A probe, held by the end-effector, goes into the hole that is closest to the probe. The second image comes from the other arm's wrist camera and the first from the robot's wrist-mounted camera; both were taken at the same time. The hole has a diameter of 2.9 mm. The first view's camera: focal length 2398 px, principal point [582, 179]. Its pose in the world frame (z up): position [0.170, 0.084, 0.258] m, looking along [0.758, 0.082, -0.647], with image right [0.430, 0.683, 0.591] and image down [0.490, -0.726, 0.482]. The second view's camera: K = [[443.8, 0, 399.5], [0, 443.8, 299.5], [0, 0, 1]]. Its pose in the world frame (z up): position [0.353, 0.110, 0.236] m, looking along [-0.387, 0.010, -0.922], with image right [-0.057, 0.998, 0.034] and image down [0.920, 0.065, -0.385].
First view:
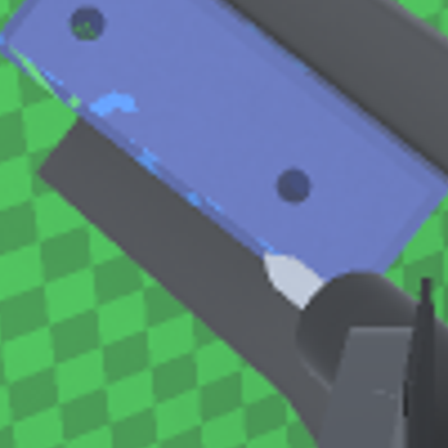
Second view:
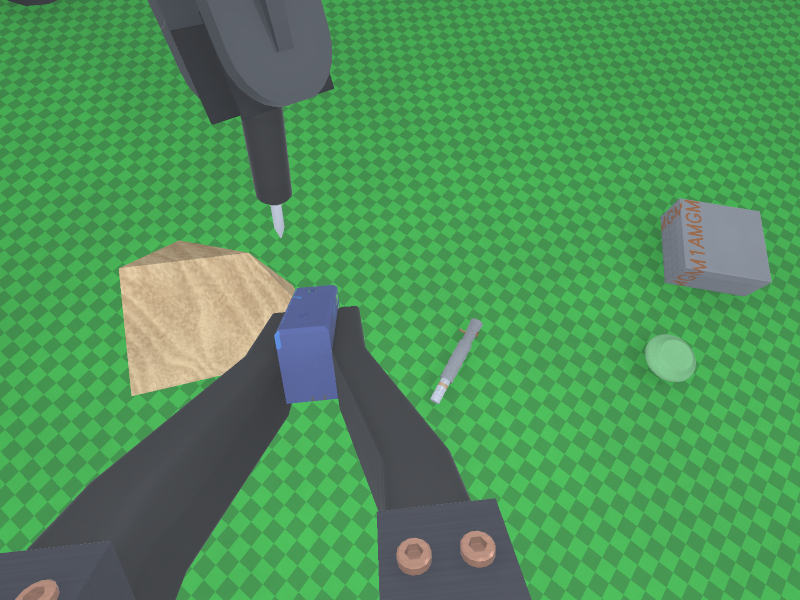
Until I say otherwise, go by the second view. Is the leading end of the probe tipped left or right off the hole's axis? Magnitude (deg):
1 degree left
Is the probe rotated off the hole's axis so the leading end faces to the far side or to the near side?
Far side
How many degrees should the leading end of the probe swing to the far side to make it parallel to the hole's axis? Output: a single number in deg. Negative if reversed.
-34
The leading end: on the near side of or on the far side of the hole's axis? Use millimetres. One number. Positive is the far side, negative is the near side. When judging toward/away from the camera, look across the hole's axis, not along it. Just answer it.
-2.2
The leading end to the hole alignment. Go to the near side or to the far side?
Far side
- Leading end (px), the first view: [265, 256]
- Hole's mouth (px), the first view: [293, 186]
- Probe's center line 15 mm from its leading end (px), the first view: [353, 329]
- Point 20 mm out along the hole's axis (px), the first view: [260, 205]
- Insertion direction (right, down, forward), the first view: [0.00, -0.07, 1.00]
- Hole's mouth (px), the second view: [303, 314]
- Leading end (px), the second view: [280, 237]
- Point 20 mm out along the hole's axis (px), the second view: [292, 246]
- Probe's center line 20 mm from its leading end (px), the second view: [271, 174]
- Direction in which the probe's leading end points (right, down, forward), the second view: [-0.10, 0.60, 0.80]
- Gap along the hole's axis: 23.1 mm
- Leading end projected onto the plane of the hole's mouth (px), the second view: [294, 319]
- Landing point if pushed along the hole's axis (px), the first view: [302, 227]
